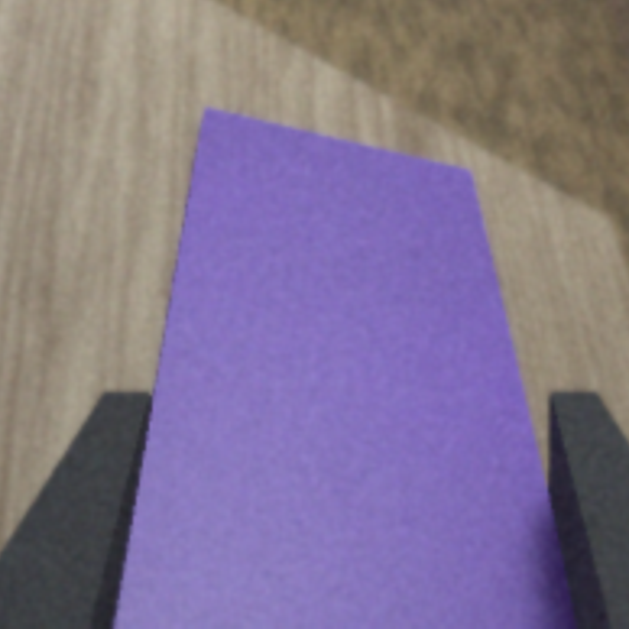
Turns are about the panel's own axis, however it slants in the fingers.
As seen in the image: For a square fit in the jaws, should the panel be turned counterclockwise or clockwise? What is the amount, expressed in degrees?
Counterclockwise, 14°
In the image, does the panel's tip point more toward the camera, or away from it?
Away
